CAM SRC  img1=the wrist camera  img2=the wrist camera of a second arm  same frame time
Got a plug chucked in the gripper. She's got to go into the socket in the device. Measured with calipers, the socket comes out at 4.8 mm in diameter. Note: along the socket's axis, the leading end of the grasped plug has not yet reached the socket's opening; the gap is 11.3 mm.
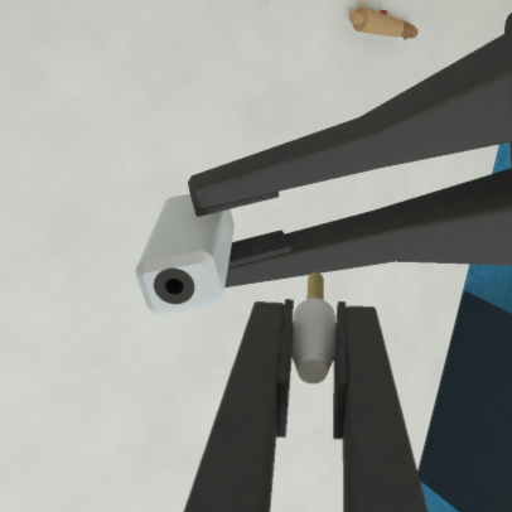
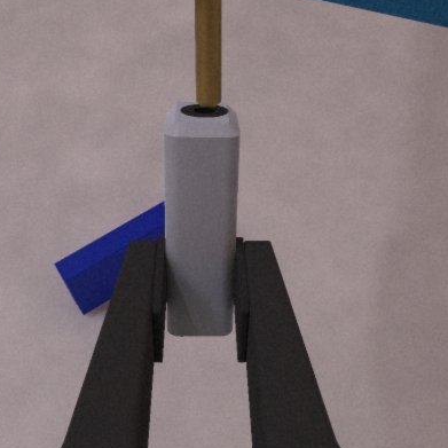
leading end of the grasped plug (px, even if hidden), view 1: (315, 278)
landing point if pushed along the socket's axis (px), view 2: (207, 172)
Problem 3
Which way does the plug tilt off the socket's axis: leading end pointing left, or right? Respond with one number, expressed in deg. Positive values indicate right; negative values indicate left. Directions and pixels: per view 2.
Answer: 1
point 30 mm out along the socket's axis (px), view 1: (155, 346)
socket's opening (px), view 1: (174, 286)
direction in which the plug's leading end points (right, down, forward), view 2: [-0.01, 0.92, 0.39]
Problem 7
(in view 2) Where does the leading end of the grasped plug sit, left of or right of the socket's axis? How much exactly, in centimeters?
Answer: 0.08 cm right
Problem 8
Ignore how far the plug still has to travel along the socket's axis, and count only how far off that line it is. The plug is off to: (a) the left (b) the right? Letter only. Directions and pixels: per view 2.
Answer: b
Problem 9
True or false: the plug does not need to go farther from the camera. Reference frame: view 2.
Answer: False
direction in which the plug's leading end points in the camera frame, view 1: [-0.04, -0.49, 0.87]
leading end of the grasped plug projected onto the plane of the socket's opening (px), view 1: (314, 259)
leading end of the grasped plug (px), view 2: (208, 104)
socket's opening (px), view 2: (204, 110)
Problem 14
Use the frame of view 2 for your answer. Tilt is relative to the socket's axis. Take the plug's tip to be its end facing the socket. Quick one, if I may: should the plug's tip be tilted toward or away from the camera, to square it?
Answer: Away
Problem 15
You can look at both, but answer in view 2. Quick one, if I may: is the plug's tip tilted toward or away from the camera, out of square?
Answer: Toward
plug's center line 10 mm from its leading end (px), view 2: (208, 38)
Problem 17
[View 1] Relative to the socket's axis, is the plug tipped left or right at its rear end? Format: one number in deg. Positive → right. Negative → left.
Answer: -3
